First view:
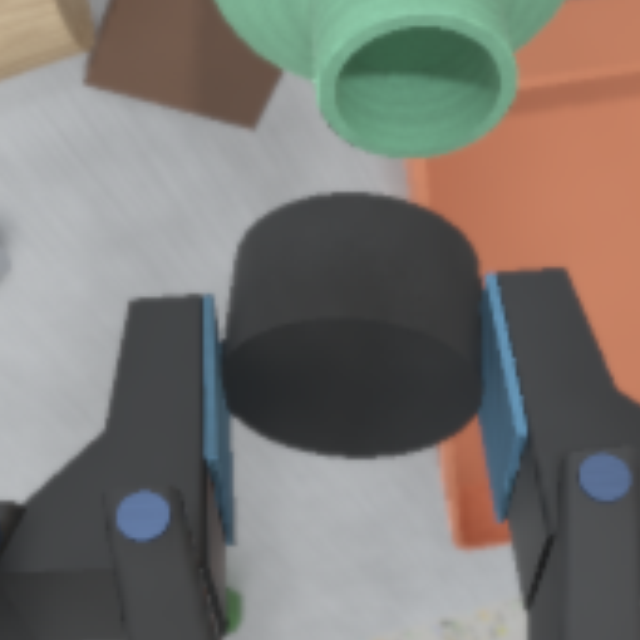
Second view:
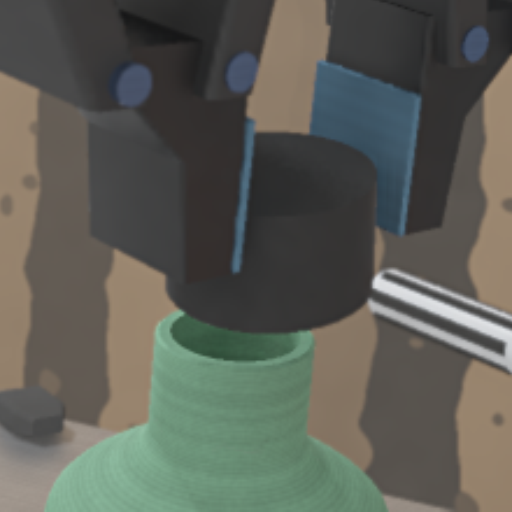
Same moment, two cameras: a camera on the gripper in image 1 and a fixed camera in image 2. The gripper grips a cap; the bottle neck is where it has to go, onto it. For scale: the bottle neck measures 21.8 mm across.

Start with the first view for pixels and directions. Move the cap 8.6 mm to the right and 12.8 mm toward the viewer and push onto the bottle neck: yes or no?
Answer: No. Swing the cap's back end 6° to the right, pivoting on its leading end. Then make that move, and guide it straight on.
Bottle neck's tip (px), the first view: (417, 90)
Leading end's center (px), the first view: (357, 272)
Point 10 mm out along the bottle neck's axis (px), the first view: (427, 157)
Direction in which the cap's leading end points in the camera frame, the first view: [0.06, -0.80, 0.59]
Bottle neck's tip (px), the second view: (235, 333)
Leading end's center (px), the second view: (269, 284)
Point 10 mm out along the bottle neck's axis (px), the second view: (241, 264)
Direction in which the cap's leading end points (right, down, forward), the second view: [-0.03, 0.96, 0.29]
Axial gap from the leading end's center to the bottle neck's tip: 13.5 mm
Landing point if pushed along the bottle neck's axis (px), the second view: (260, 383)
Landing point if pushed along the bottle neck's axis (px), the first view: (349, 180)
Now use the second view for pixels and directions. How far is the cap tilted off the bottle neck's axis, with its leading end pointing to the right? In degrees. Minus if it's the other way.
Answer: 4
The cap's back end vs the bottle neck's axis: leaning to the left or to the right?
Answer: Left
